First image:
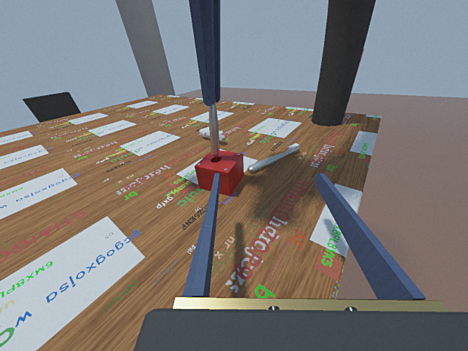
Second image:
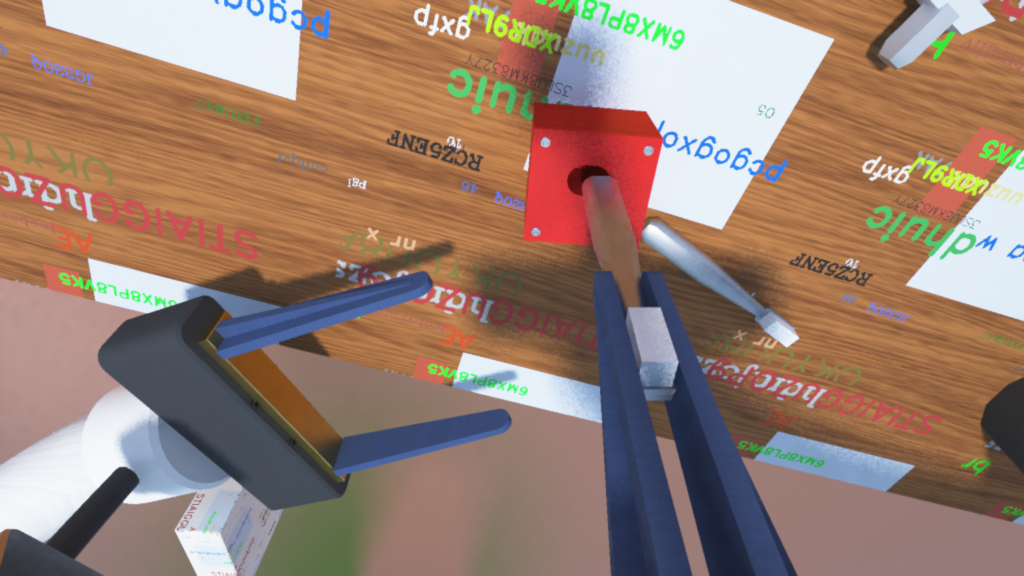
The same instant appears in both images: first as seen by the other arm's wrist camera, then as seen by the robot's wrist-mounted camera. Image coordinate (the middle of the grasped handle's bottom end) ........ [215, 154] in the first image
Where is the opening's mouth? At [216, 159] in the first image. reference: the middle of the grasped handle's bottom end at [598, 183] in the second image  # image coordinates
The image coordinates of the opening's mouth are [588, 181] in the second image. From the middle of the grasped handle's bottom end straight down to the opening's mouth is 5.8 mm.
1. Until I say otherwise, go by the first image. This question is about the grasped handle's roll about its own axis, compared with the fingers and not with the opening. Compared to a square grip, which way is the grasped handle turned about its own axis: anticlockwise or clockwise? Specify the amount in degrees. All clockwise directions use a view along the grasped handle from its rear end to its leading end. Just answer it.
0 degrees
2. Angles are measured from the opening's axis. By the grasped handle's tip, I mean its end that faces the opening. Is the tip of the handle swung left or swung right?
It's swung left.
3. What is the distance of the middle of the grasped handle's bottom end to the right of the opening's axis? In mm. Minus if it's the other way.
0.6
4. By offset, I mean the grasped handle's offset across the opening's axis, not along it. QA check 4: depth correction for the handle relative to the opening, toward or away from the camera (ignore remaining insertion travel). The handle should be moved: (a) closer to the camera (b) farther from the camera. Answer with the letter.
a
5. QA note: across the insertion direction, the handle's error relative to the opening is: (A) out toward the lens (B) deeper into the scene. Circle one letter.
B
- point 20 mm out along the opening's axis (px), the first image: [214, 147]
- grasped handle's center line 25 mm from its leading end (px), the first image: [214, 139]
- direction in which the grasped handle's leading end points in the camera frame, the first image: [0.01, 0.80, 0.60]
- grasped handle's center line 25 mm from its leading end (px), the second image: [606, 211]
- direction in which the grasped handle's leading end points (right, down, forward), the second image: [0.01, -0.61, 0.79]
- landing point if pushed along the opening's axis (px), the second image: [597, 178]
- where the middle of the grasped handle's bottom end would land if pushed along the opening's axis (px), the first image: [216, 158]
